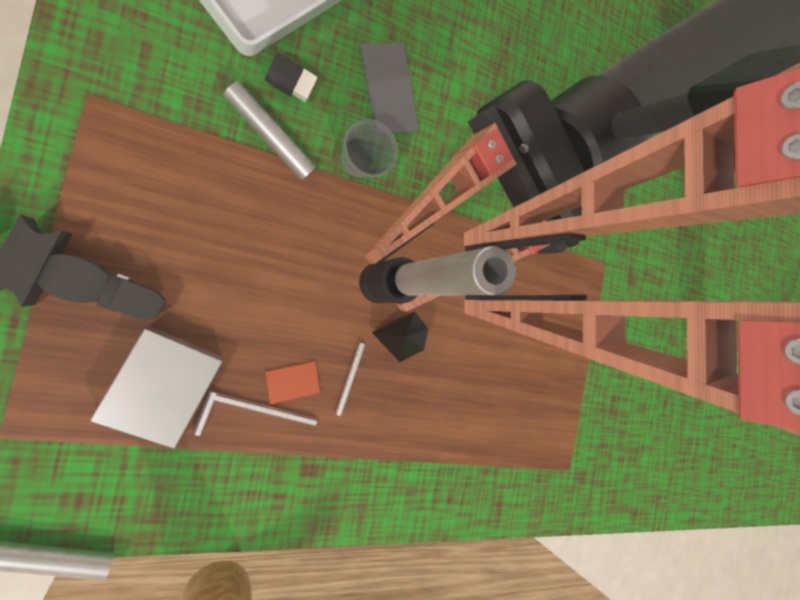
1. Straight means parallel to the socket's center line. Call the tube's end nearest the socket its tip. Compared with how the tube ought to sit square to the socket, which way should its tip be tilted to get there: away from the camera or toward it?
Toward it

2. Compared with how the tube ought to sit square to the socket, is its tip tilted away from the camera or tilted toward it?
Away from the camera

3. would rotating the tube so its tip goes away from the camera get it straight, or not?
no
